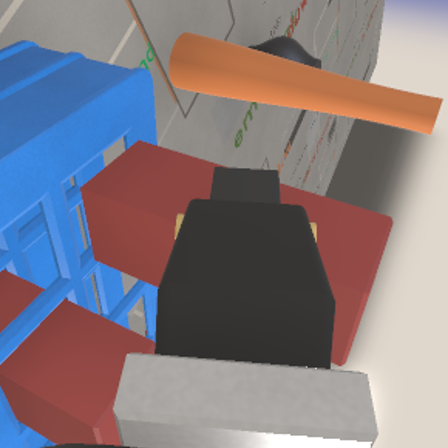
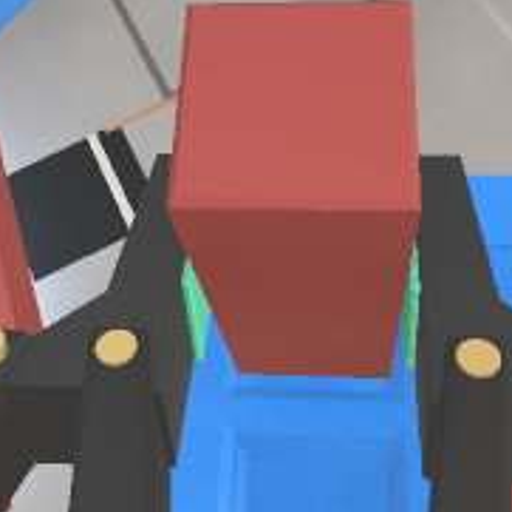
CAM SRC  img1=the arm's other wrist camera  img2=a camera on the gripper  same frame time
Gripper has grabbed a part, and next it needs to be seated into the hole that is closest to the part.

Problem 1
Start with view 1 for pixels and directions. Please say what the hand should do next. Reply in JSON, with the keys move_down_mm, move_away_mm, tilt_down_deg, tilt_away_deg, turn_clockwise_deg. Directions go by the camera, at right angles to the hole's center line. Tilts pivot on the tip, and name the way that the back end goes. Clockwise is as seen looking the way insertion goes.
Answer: {"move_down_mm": 0.4, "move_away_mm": -0.4, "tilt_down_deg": 0, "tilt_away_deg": 0, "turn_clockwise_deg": 0}
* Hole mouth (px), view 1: (106, 197)
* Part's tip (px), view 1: (114, 198)
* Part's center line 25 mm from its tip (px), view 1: (188, 226)
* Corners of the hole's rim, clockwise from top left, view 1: (66, 184), (129, 135), (137, 207), (83, 260)
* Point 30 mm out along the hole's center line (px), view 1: (196, 230)
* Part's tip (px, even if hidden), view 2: (314, 304)
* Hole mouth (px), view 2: (314, 311)
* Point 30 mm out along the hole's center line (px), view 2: (309, 252)
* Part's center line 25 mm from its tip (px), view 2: (309, 255)
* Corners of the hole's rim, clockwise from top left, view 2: (244, 239), (388, 242), (392, 390), (236, 385)
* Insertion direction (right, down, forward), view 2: [0.10, 0.48, 0.87]
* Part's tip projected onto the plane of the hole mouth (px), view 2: (315, 308)
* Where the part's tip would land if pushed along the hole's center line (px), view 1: (107, 196)
